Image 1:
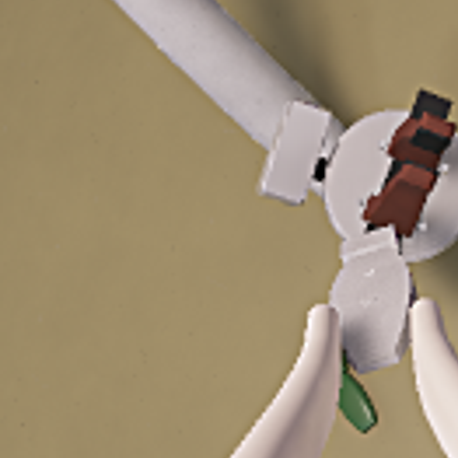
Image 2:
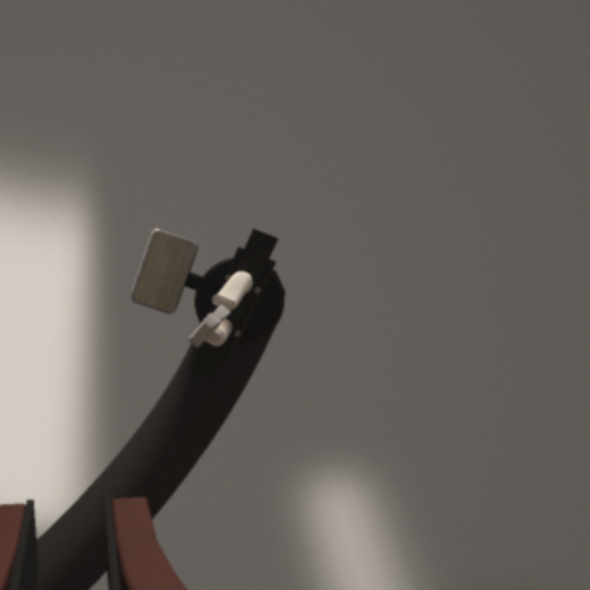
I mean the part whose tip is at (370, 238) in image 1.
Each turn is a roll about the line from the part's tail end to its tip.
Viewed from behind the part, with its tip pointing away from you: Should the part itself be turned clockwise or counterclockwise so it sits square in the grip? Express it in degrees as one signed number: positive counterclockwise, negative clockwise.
-16
